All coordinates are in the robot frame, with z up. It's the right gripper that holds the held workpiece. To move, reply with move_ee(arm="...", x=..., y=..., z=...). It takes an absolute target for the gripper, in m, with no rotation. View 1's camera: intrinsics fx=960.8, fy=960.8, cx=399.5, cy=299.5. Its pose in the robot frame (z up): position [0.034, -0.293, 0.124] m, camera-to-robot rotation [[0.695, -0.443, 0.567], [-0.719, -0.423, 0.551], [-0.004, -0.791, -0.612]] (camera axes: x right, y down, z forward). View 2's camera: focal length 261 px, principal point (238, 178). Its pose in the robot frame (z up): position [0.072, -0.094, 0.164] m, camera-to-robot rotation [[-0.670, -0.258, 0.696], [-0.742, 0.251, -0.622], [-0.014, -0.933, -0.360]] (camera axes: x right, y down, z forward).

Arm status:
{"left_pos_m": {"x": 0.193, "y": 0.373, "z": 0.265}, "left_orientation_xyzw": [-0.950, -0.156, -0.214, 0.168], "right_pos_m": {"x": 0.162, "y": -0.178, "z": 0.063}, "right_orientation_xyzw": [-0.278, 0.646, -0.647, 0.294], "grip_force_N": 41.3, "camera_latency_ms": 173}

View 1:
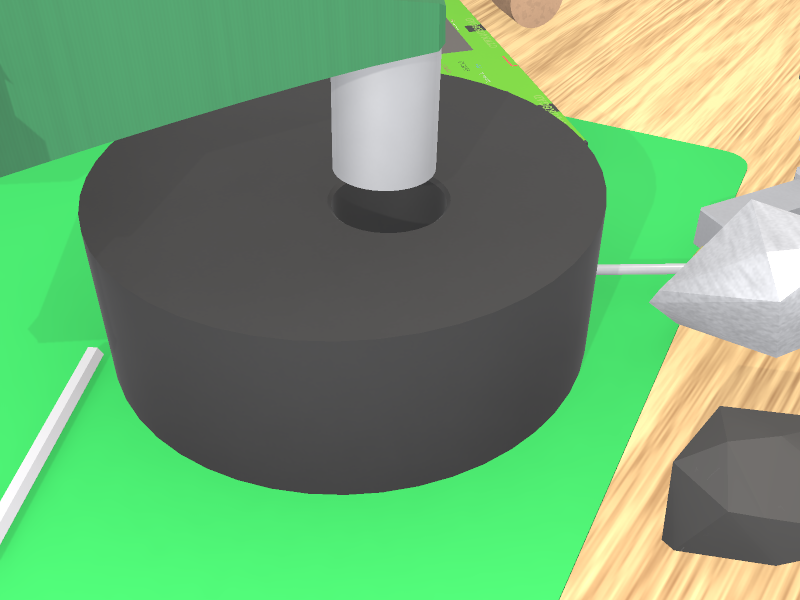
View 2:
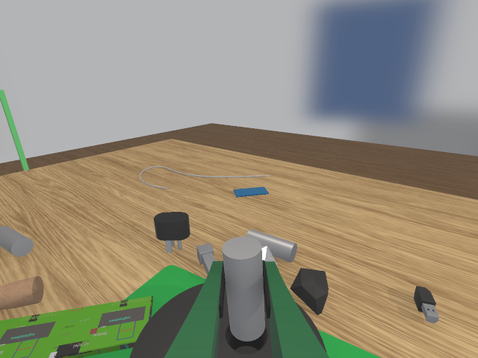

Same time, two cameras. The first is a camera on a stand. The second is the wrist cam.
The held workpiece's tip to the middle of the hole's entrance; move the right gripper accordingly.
move_ee(arm="right", x=0.163, y=-0.178, z=0.055)

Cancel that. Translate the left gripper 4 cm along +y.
move_ee(arm="left", x=0.193, y=0.413, z=0.265)
